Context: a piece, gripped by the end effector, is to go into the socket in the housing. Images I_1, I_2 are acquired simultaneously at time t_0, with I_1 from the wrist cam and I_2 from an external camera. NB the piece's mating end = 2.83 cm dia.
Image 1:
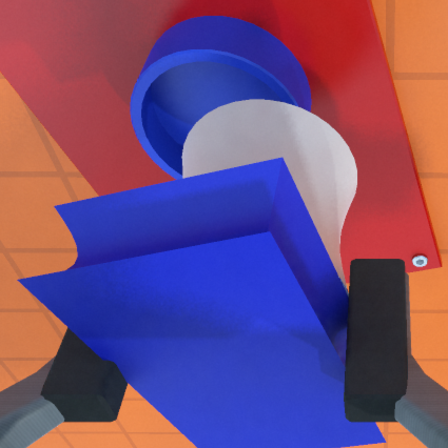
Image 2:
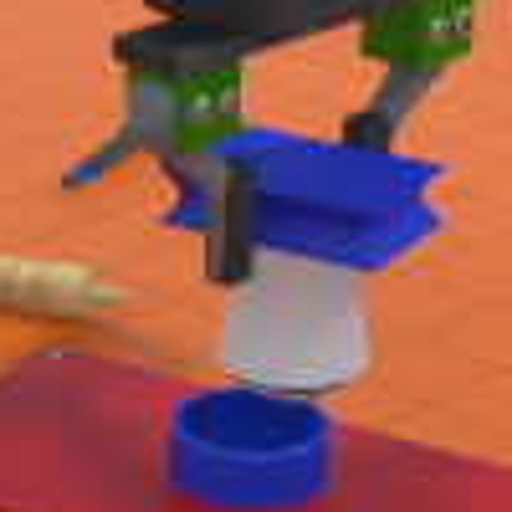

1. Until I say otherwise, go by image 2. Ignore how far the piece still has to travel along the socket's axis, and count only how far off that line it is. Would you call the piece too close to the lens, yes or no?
No

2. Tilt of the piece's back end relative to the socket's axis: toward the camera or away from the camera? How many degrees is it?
0°
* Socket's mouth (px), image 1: (219, 131)
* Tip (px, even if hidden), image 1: (276, 149)
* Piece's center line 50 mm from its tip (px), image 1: (238, 351)
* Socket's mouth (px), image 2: (249, 420)
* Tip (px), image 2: (290, 388)
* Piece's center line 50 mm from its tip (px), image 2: (300, 184)
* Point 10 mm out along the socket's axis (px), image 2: (250, 380)
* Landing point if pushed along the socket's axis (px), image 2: (289, 406)
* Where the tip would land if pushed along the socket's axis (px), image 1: (278, 135)
